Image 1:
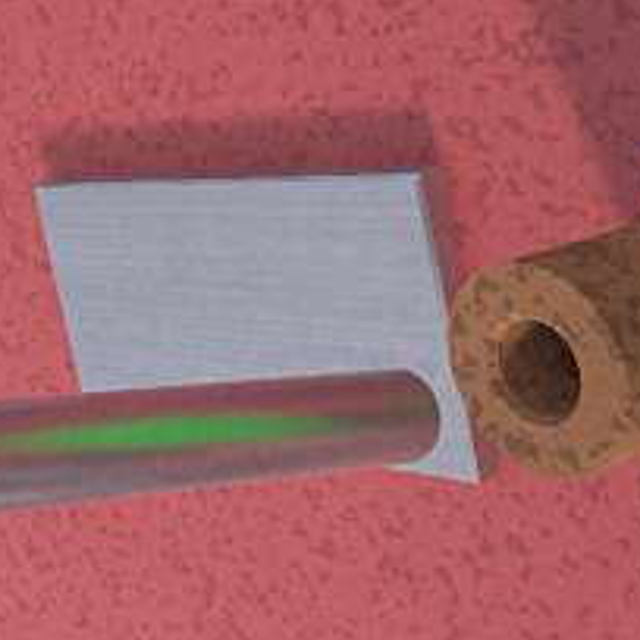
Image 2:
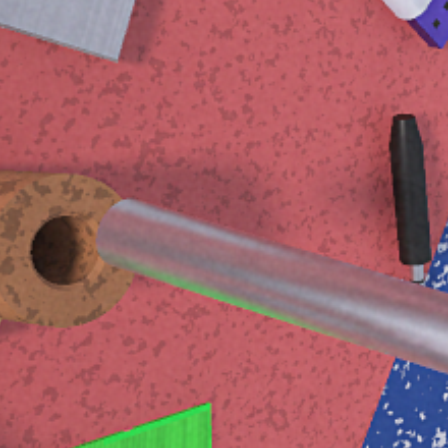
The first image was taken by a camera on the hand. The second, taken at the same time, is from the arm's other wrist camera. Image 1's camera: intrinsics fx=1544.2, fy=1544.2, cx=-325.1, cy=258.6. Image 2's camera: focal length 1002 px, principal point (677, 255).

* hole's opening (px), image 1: (532, 370)
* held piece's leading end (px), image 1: (398, 415)
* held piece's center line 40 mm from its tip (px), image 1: (99, 445)
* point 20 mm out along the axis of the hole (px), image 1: (375, 418)
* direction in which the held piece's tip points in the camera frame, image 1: [0.90, -0.03, 0.43]
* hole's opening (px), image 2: (69, 250)
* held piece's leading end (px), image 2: (125, 232)
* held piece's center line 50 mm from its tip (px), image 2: (430, 327)
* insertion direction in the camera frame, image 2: [-0.90, -0.07, 0.42]
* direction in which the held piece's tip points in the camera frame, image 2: [-0.94, -0.26, 0.23]
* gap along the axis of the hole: 14.4 mm
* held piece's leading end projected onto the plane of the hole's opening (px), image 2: (61, 226)
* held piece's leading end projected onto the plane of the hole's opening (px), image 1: (508, 381)

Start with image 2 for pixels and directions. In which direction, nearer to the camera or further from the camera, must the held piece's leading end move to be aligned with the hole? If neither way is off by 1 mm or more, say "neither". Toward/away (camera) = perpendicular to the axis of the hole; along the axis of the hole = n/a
further

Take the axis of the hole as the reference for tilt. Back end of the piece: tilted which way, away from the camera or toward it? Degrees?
Away from the camera, 12°

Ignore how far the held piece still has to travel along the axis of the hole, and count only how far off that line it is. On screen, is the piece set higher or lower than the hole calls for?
higher

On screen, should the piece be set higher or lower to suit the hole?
lower

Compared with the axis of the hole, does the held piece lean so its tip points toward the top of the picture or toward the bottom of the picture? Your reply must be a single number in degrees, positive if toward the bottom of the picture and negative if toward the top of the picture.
-10

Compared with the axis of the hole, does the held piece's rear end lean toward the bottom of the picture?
yes
